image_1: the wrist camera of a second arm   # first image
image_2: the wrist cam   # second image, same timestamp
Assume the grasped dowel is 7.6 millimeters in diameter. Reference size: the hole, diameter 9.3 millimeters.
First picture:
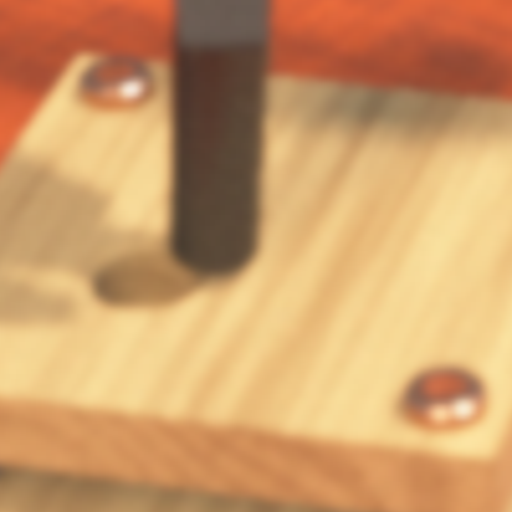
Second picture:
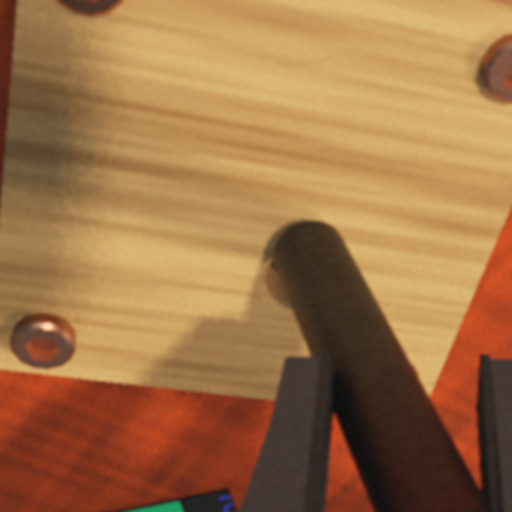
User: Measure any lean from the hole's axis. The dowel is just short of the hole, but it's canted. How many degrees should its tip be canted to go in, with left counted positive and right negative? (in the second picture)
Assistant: -9°
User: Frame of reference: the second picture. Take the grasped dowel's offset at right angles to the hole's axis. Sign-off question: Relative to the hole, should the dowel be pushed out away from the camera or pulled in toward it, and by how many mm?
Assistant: Out away from the camera, 6 mm
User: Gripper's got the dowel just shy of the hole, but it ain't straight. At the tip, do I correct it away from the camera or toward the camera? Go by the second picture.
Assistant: Toward
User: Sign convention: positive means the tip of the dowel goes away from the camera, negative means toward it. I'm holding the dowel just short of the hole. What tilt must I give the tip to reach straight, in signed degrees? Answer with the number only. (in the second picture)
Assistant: -8
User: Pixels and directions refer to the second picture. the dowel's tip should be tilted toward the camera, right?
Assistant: yes
